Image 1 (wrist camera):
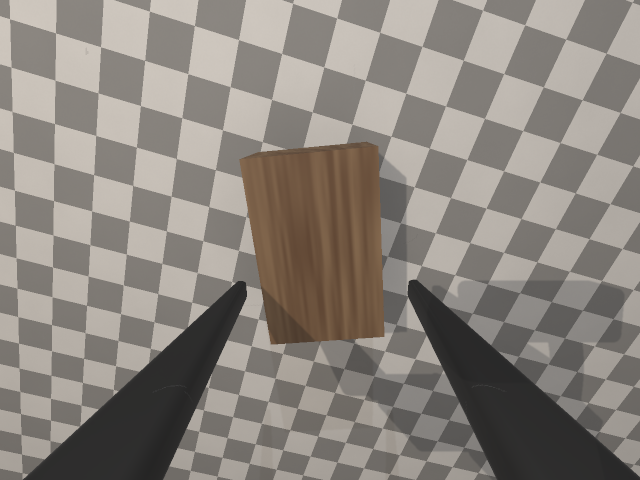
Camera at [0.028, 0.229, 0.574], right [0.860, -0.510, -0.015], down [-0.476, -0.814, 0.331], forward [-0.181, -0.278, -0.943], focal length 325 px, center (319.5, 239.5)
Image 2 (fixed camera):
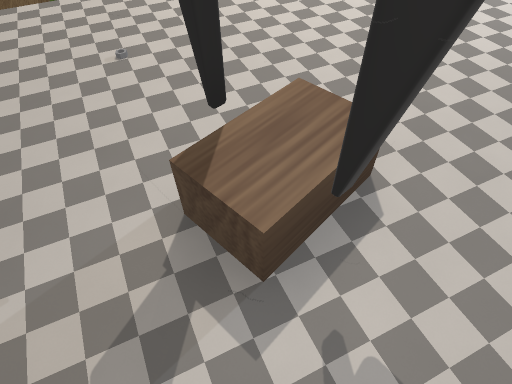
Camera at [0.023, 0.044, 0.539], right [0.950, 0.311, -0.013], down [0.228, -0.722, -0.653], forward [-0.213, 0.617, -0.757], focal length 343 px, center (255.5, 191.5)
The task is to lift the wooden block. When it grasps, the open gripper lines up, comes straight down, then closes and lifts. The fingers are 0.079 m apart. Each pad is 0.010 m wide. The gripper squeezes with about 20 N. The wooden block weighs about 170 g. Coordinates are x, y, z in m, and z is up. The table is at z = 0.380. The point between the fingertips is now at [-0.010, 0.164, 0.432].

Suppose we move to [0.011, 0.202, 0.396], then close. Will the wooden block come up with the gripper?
Yes.
